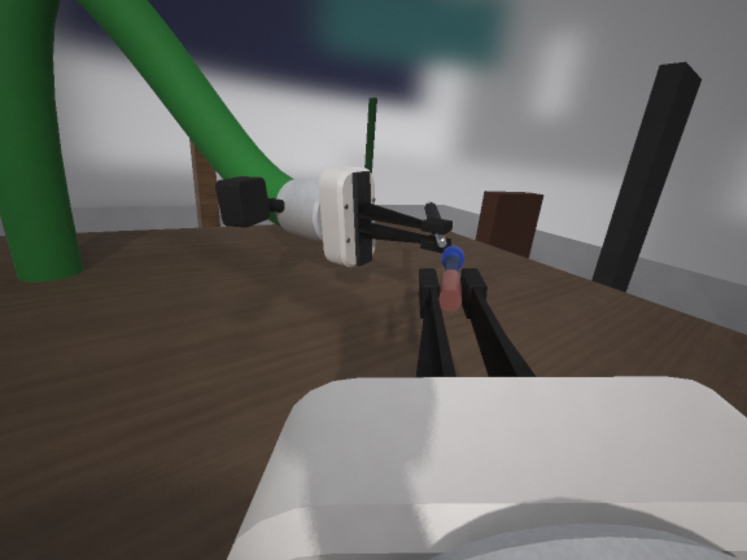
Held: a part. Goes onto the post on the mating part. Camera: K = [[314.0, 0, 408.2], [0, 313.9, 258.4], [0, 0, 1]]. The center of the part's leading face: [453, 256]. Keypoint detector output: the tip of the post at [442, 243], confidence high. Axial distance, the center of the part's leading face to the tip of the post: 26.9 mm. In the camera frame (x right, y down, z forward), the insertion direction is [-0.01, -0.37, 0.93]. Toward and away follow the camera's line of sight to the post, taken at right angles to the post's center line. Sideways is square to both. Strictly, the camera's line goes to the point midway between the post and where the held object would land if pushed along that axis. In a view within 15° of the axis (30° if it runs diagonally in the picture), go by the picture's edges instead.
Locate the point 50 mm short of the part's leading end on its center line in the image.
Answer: [451, 277]

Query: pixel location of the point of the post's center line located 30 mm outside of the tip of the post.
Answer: [446, 257]

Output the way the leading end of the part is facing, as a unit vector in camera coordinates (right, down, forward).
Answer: [0.15, -0.26, 0.95]

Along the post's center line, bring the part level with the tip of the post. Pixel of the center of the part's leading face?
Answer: [448, 244]

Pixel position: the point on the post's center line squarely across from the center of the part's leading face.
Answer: [446, 255]

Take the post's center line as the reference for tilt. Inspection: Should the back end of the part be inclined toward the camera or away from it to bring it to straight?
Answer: The back end should be inclined 9.3° away from the camera.

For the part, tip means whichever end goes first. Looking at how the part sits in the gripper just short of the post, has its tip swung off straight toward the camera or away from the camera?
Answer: Its tip has swung 9.3° away from the camera.

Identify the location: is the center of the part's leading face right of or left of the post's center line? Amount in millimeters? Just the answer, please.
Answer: Right, 4.7 mm

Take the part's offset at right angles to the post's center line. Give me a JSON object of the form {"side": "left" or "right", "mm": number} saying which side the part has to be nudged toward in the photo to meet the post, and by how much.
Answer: {"side": "left", "mm": 4.7}

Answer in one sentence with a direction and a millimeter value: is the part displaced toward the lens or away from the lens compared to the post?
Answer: It is displaced 2.1 mm away from the lens.
